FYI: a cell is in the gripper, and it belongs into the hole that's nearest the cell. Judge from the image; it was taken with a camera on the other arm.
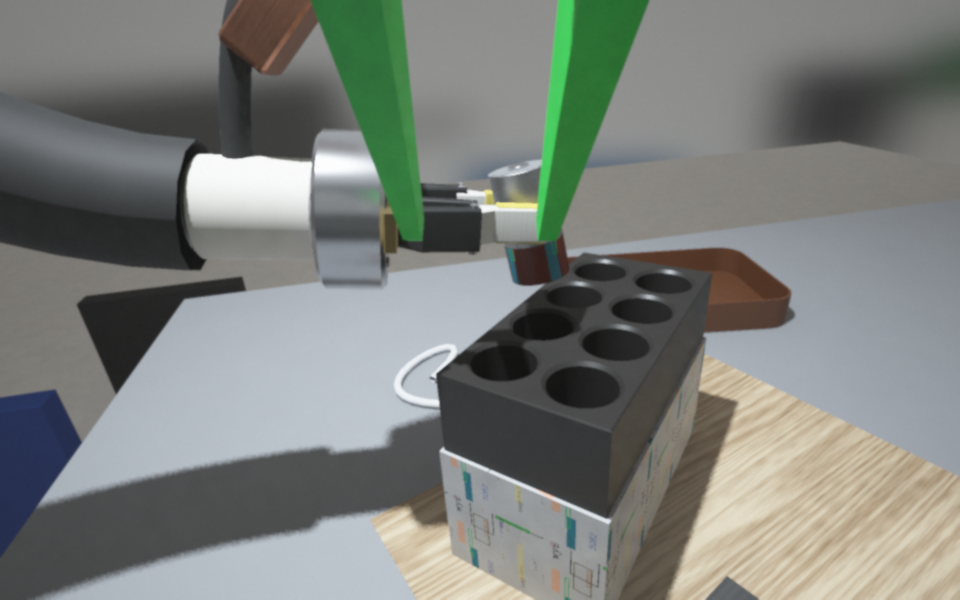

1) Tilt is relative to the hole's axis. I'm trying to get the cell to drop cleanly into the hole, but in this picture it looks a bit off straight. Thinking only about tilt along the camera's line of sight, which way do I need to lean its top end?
Toward the camera
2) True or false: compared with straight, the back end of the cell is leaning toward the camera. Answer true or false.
false
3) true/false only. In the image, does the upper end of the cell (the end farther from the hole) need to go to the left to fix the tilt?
false
